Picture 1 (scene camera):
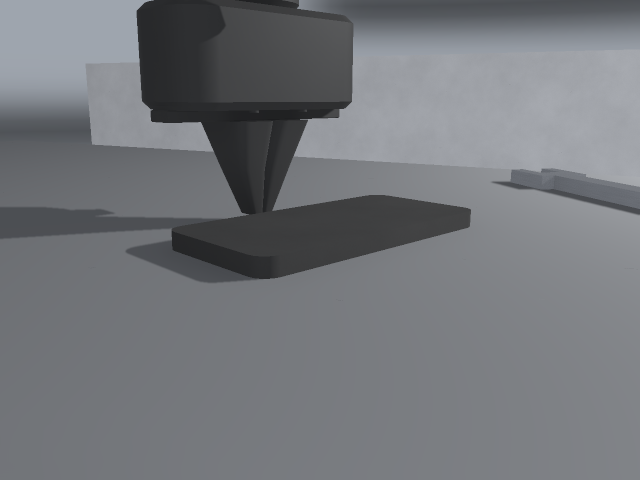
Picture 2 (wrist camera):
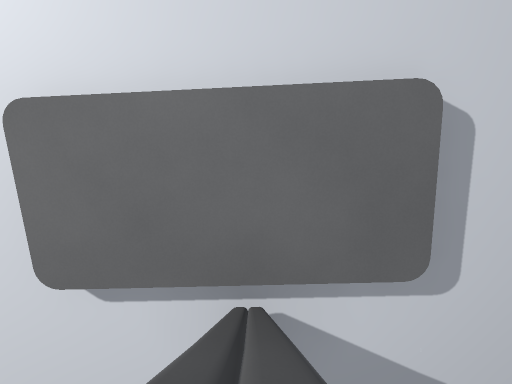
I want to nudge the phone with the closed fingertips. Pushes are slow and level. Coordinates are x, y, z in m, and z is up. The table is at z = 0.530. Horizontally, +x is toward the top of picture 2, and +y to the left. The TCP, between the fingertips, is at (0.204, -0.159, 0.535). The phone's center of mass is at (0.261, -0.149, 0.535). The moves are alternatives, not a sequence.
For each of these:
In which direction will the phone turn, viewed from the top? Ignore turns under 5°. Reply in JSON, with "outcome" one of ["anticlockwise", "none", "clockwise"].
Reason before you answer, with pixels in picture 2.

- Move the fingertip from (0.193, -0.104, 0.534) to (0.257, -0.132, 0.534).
Center of mass: (223, 191)
Path: (126, 340) to (181, 201)
Looking along the push, its line passes 0.014 m left of the center of mass.
Pushing on the left turns it clockwise.
Answer: {"outcome": "clockwise"}

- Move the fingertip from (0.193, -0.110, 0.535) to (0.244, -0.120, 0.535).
Center of mass: (223, 191)
Path: (138, 341) to (153, 232)
Looking along the push, its line passes 0.025 m left of the center of mass.
Pushing on the left turns it clockwise.
Answer: {"outcome": "clockwise"}
